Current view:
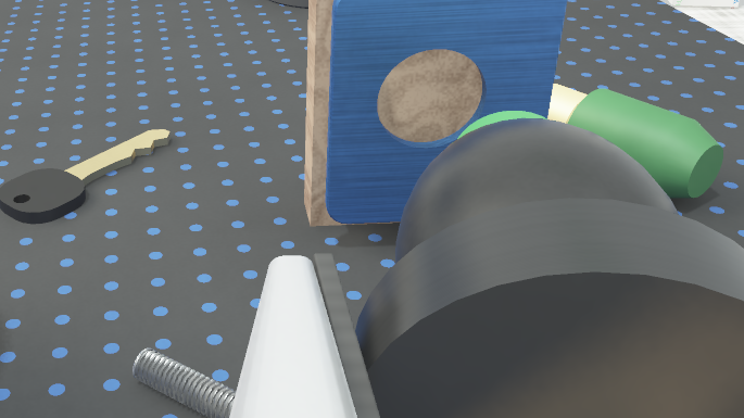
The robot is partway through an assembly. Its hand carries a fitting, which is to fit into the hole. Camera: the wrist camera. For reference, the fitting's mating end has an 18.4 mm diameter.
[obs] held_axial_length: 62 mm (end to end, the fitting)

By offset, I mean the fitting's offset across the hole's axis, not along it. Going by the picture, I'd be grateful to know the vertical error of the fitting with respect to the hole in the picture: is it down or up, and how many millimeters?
Up, 2.4 mm
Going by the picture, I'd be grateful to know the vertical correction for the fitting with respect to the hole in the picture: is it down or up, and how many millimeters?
Down, 2.4 mm
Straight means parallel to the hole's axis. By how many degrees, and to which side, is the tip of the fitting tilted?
12.7° to the right
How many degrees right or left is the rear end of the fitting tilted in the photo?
12.7° left.
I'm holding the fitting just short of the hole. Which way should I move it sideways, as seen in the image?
Left.
